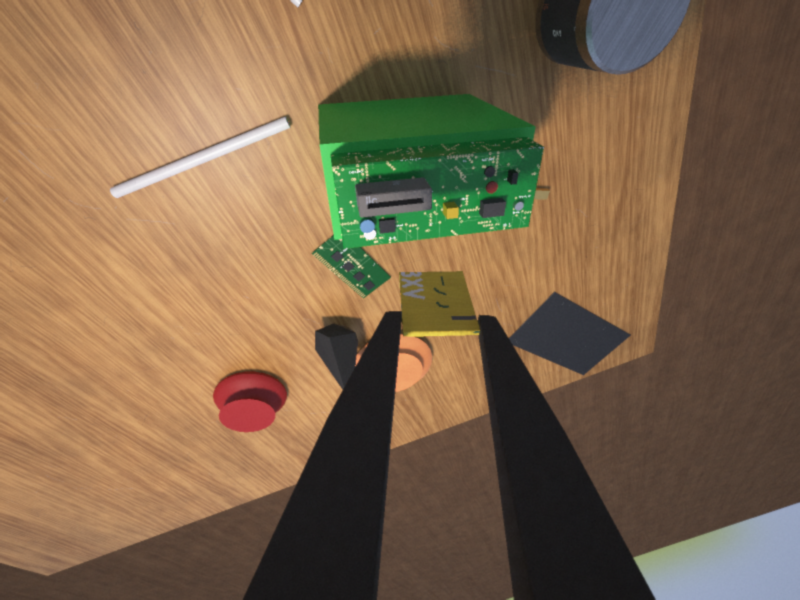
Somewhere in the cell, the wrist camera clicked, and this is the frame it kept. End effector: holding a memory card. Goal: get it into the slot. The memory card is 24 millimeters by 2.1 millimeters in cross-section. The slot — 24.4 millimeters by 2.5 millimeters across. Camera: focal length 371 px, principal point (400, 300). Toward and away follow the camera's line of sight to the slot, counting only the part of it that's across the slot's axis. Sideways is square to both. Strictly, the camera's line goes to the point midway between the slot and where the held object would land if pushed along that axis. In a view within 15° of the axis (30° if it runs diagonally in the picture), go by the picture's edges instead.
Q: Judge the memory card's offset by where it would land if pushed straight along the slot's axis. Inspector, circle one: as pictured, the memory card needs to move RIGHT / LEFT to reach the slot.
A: Left
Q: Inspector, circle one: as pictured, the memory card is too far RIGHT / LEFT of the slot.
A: Right
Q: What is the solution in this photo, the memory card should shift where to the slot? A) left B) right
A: A
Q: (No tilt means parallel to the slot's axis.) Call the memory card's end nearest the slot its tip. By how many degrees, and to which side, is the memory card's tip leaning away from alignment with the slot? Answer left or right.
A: 8 degrees, right
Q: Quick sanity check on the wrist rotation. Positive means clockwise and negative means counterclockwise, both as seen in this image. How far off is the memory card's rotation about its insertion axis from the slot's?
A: 2°
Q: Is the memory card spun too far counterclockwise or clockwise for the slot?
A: Clockwise
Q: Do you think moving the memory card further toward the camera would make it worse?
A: No
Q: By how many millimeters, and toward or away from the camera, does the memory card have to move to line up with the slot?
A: 15.8 mm toward the camera.
